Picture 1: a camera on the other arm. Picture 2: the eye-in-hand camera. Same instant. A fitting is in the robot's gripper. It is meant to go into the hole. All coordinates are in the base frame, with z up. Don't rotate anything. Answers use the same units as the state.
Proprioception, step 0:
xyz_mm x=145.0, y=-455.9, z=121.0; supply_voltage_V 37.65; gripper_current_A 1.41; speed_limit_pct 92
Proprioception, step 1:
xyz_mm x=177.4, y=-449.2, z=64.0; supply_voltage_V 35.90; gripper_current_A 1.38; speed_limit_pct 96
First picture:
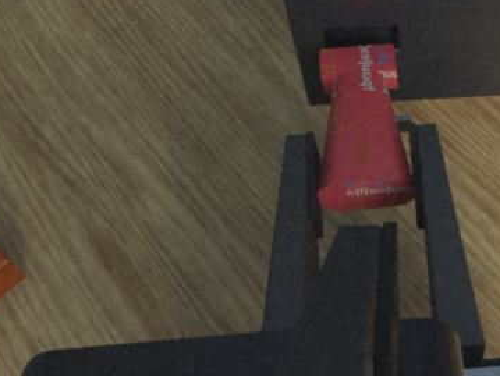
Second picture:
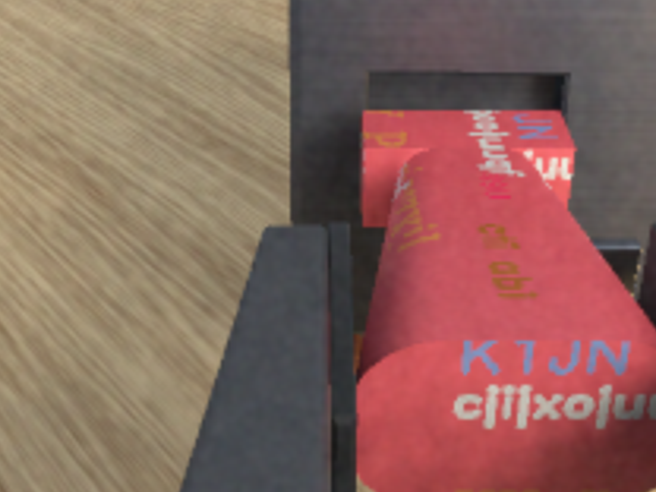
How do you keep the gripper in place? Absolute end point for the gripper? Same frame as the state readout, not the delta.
x=177.4, y=-449.2, z=64.0

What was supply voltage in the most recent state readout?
35.90 V

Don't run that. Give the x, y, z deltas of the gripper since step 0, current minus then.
x=32.4, y=6.7, z=-57.0
